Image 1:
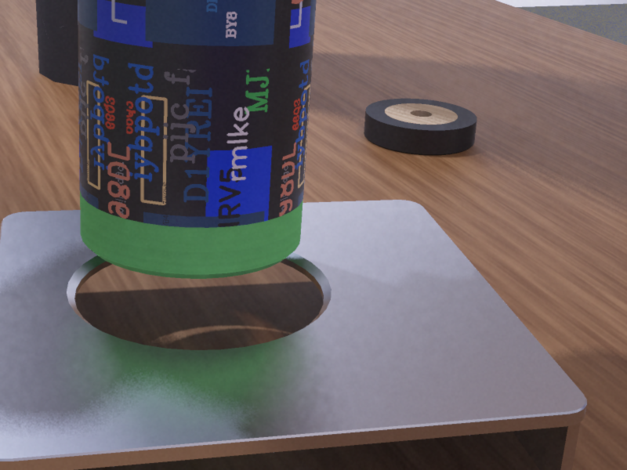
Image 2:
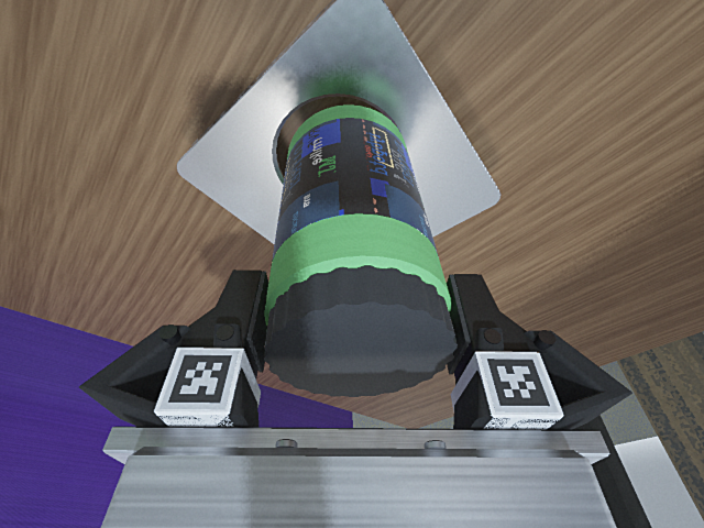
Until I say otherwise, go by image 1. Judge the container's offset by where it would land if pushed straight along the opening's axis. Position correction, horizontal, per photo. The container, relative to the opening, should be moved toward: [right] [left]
Right

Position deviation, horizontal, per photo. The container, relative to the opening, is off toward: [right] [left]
Left

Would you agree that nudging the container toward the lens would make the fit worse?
No

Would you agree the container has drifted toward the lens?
No

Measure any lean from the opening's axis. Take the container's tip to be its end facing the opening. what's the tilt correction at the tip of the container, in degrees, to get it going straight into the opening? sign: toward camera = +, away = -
-2°
